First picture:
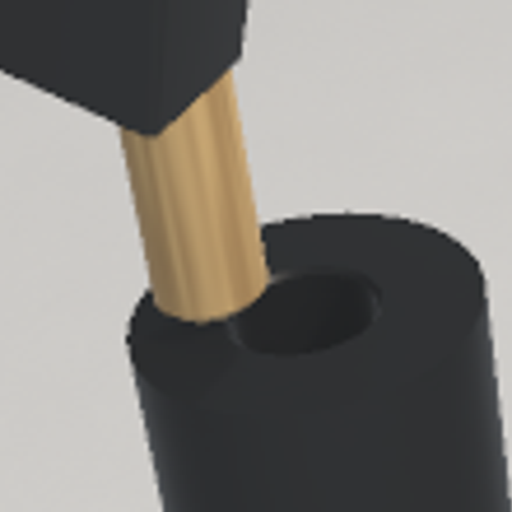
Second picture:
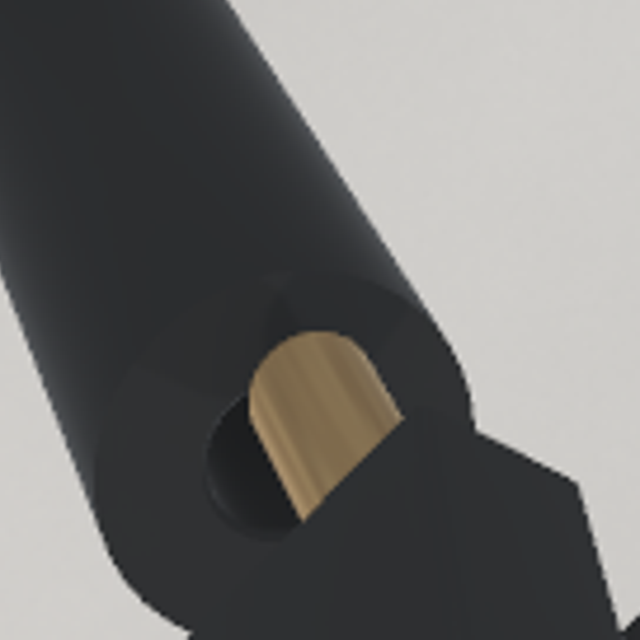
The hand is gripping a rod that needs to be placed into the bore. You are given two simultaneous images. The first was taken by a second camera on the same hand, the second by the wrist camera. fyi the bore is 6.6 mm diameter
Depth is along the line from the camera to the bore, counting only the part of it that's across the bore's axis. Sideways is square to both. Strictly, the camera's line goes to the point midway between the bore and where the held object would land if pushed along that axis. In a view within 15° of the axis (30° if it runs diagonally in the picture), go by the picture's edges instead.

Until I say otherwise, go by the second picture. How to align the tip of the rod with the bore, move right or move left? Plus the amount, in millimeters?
2.1 mm left
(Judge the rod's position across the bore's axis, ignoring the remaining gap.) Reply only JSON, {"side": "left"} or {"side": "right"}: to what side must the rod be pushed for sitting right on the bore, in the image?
{"side": "left"}
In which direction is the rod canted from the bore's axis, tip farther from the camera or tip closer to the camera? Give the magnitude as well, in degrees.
0 degrees
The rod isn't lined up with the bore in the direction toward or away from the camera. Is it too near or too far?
Too near
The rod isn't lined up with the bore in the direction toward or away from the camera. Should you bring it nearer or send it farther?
Farther
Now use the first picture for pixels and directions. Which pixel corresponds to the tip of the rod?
[212, 298]
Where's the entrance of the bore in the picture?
[302, 309]
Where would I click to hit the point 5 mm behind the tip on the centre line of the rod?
[194, 204]
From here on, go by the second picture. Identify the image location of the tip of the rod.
[306, 383]
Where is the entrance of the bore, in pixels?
[286, 459]
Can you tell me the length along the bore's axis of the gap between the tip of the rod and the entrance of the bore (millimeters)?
1.1
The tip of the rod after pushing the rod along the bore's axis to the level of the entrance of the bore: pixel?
[297, 367]
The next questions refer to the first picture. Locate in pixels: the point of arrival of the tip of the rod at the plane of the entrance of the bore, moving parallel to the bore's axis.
[216, 317]
